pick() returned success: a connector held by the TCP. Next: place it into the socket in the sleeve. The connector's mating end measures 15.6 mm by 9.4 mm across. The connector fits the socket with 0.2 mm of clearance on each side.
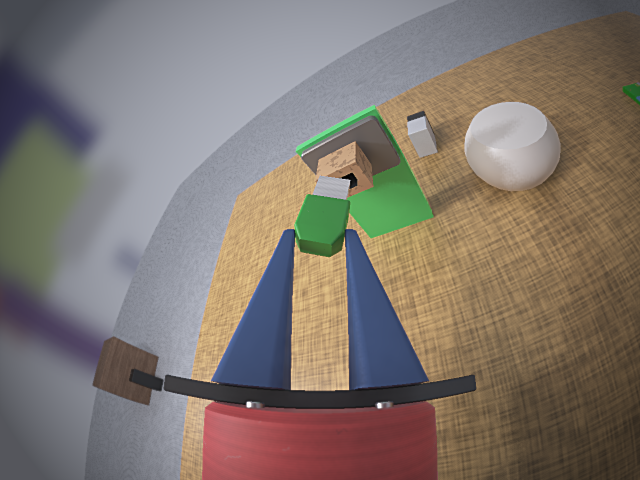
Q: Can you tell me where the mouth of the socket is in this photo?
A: (344, 183)
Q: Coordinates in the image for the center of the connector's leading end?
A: (334, 184)
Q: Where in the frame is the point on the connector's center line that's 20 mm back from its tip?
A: (326, 210)
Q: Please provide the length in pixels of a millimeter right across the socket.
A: 1.8
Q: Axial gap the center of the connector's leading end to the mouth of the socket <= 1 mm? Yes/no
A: No
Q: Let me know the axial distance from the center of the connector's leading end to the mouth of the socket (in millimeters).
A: 9.5
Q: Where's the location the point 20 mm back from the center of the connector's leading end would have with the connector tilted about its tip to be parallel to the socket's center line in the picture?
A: (332, 212)
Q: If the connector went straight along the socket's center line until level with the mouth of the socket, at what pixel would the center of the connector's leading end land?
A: (335, 173)
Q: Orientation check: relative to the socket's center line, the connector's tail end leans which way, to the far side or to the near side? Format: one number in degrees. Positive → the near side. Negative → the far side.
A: 4
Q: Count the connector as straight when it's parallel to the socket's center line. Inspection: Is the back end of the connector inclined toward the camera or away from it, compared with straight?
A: The back end is inclined 4° toward the camera.
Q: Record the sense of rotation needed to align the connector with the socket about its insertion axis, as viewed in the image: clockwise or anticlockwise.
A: anticlockwise
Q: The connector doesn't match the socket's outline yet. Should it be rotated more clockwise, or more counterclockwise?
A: It should be rotated more counterclockwise.
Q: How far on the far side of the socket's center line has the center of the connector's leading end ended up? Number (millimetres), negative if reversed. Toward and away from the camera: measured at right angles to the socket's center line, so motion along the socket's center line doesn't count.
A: -6.9
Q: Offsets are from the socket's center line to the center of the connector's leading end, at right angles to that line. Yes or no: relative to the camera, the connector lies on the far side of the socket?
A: No
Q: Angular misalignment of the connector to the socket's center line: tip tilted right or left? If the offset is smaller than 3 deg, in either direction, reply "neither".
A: Right
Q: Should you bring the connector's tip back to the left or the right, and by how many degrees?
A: The left, 7°
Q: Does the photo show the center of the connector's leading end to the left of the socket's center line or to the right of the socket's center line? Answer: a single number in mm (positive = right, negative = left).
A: -5.2
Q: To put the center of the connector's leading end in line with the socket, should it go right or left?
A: Right
